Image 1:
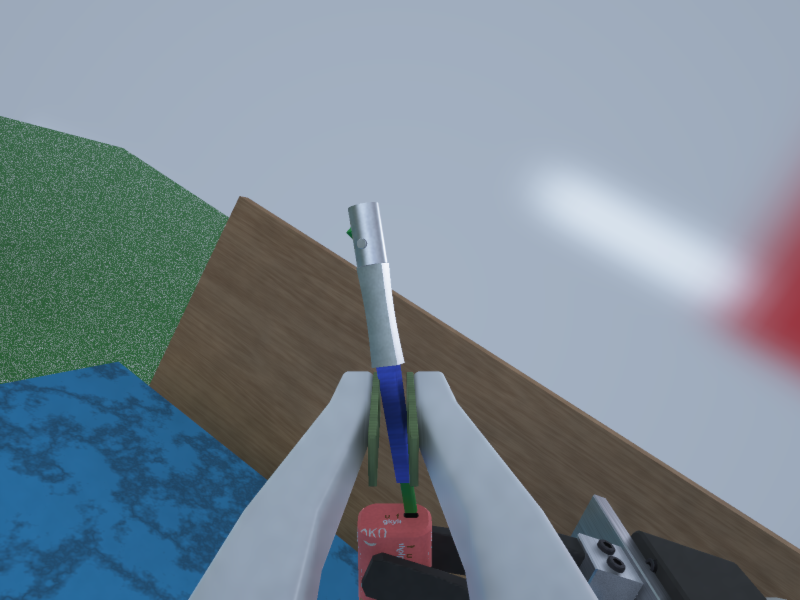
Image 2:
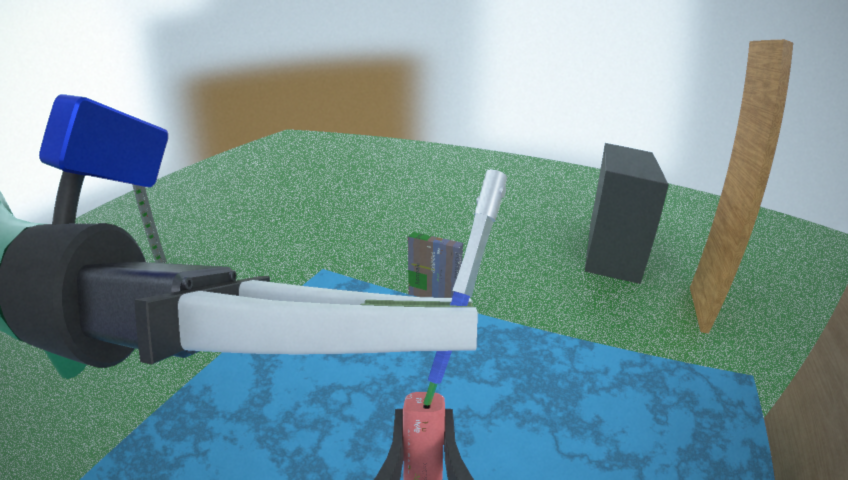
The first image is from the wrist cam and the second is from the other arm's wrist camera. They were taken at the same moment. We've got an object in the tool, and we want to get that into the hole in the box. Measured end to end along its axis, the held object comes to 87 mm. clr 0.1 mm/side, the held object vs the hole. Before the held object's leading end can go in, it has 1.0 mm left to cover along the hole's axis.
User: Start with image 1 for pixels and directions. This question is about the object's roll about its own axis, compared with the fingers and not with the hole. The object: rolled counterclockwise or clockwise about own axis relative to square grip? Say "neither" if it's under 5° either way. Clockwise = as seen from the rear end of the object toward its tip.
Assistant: Clockwise

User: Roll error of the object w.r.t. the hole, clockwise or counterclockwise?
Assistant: Clockwise

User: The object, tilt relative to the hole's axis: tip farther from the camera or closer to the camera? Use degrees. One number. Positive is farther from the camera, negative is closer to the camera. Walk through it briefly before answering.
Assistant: If it were straight, the object would be seen about 55° from end-on
It's seen about 72° from end-on
Its rear end leans 72 - 55 = 17° farther from the camera, so its tip points closer to the camera
=> -17

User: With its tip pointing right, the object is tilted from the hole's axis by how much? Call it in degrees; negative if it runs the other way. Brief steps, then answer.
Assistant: Tip at (411, 511)
50 mm back along its center line: (383, 334)
If it were straight, that would be at (412, 341)
The difference has a component of 30.8 px left
At about 3.72 px/mm, that's 30.8 / 3.72 = 8.3 mm
Its rear end leans asin(8.3 / 50) = 10° that way, so its tip points right
=> +10
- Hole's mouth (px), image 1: (411, 515)
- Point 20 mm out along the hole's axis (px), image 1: (411, 450)
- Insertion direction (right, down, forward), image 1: [0.00, 0.97, 0.25]
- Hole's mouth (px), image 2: (426, 406)
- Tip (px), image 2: (426, 403)
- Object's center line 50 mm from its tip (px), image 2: (469, 269)
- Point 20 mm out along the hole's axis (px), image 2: (427, 353)
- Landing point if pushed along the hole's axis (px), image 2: (426, 406)
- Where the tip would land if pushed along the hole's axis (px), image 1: (411, 515)
